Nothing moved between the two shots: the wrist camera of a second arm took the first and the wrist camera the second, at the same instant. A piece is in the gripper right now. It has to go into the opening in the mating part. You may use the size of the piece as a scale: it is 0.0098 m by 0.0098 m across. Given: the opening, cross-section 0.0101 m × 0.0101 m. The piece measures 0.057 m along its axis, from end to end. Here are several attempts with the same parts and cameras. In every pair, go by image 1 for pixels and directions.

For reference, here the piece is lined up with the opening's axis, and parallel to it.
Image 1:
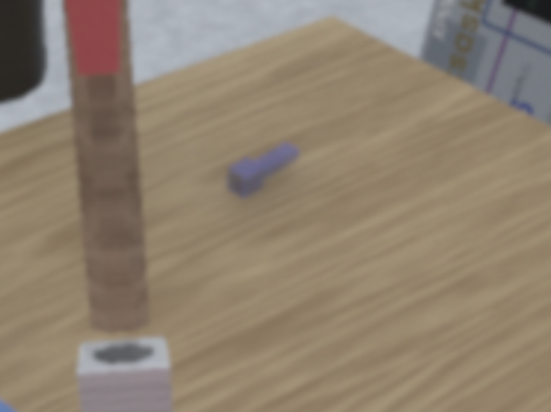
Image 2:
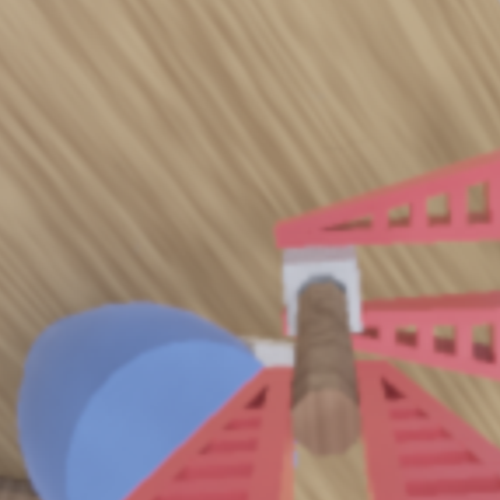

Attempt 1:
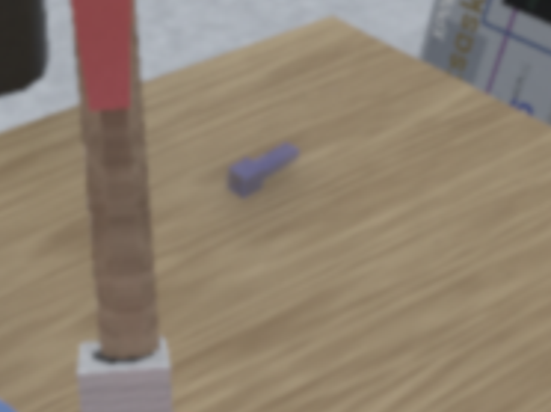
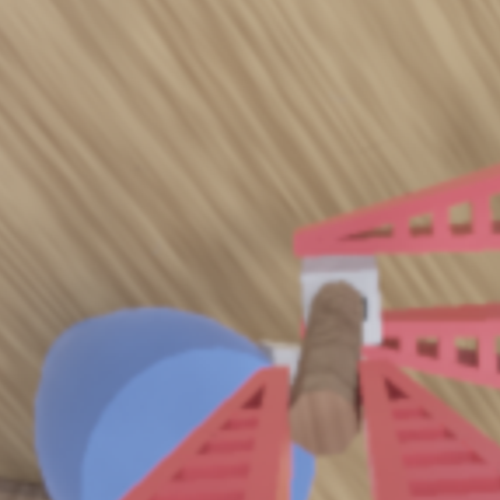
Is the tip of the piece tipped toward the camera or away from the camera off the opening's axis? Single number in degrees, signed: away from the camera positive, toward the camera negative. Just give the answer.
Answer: -2

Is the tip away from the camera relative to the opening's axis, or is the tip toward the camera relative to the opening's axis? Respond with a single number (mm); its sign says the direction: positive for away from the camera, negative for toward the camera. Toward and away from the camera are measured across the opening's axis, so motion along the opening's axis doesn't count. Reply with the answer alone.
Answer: 0.6

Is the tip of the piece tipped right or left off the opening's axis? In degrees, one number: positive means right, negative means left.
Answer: 0

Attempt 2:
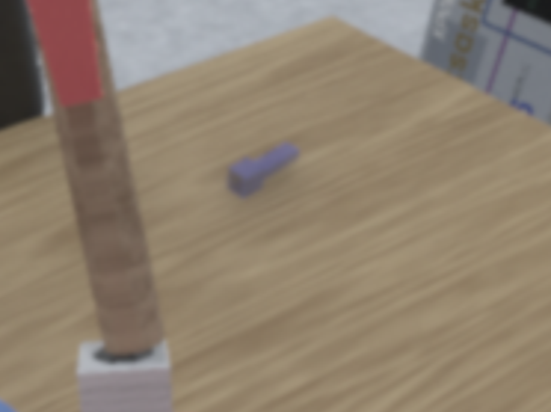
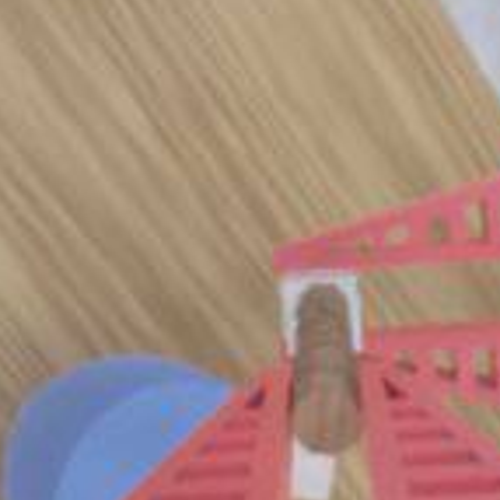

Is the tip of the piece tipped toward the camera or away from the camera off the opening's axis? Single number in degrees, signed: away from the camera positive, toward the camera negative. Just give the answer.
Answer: -1

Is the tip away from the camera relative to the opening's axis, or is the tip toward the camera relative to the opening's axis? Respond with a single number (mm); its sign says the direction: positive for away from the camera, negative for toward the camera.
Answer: -0.4

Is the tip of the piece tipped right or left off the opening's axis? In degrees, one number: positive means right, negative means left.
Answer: 7

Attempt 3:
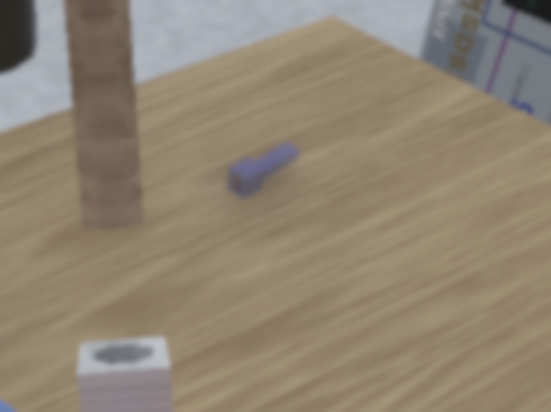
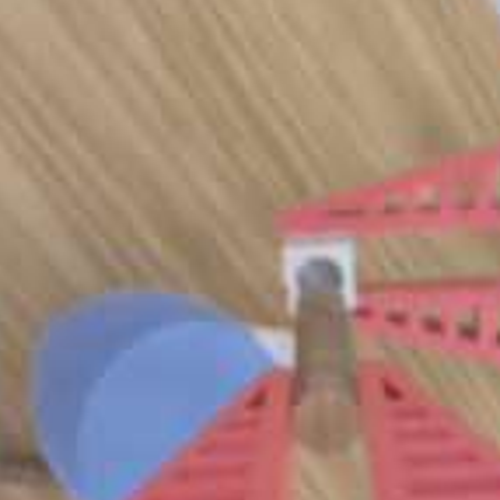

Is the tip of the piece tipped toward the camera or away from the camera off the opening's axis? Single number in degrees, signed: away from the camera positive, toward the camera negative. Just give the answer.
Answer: 0

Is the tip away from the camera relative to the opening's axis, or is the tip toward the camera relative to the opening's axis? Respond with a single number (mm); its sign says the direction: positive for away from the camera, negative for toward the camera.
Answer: -0.1

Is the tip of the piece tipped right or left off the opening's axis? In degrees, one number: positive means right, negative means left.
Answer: 0

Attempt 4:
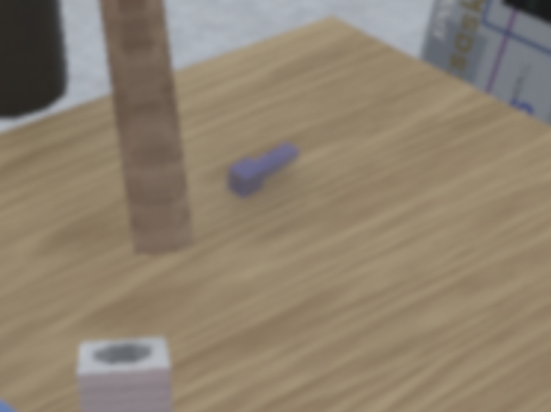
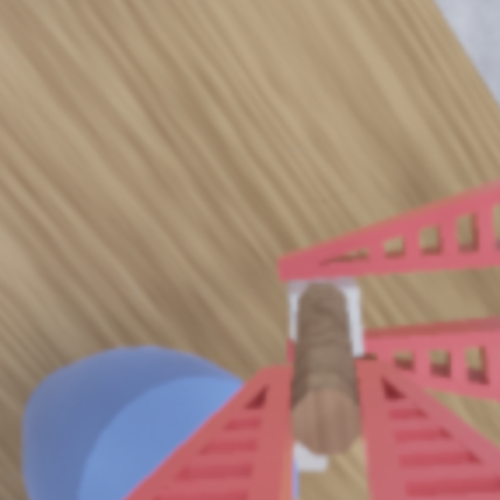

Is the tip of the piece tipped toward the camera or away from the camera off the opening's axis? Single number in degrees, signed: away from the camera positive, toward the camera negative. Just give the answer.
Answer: -2

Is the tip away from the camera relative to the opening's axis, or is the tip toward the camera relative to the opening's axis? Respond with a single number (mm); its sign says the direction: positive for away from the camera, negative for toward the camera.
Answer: 1.0

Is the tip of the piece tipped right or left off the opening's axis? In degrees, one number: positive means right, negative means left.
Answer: 4
